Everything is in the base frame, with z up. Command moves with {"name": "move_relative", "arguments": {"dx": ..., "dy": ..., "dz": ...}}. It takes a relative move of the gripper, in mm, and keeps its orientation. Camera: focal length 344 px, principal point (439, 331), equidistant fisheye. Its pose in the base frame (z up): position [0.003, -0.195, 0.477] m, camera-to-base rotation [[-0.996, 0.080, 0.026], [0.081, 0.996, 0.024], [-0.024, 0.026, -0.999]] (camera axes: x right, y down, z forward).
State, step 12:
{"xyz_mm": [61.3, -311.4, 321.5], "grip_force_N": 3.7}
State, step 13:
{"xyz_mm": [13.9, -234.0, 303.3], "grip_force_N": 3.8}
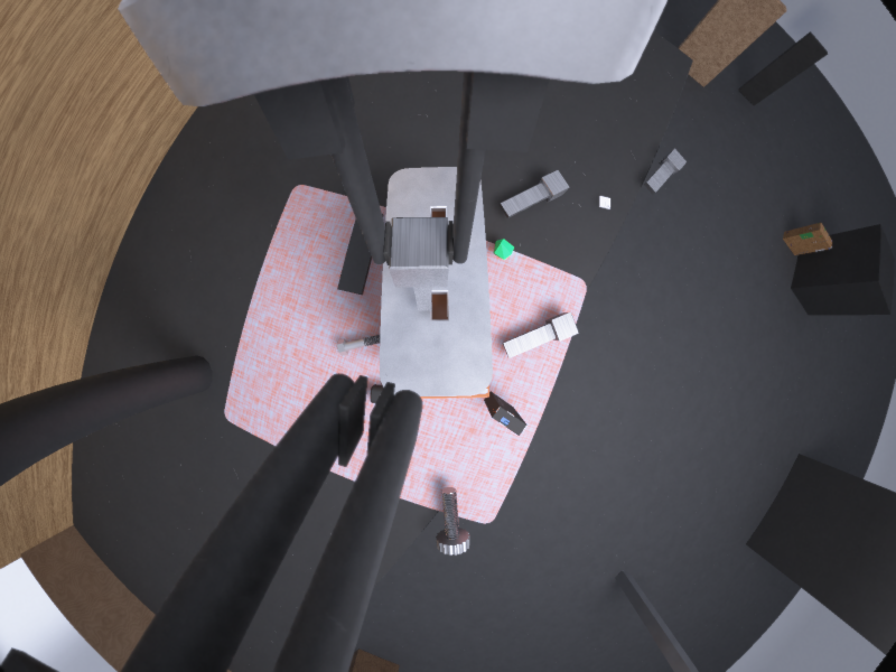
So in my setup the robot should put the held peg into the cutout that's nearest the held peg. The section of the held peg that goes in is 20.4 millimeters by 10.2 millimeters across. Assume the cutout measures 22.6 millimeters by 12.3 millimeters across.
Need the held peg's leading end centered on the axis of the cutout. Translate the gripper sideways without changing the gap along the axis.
{"name": "move_relative", "arguments": {"dx": -10.2, "dy": 4.4, "dz": 1.0}}
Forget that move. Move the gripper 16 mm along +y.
{"name": "move_relative", "arguments": {"dx": 0.0, "dy": 16.0, "dz": 0.0}}
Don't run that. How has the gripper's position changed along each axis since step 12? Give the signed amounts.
[-47.4, 77.4, -18.2]
